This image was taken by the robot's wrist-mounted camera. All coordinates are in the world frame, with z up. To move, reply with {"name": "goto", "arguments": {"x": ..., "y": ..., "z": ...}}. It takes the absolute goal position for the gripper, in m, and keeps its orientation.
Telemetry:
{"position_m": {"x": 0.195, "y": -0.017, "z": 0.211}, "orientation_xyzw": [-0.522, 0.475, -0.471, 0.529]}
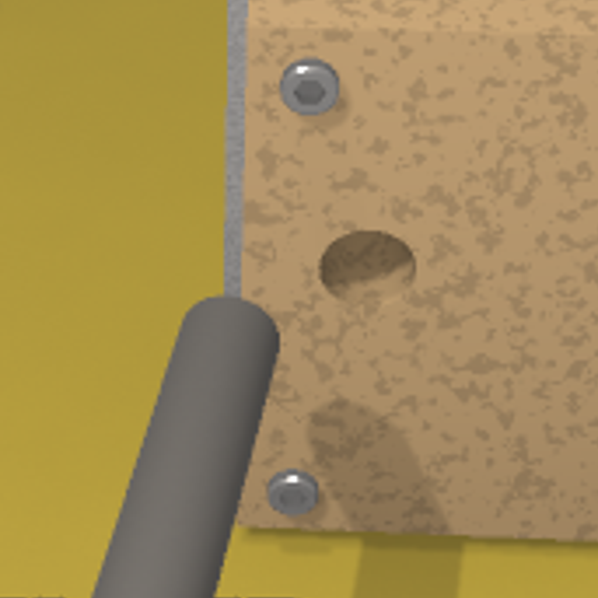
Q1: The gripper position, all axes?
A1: {"x": 0.195, "y": -0.017, "z": 0.211}
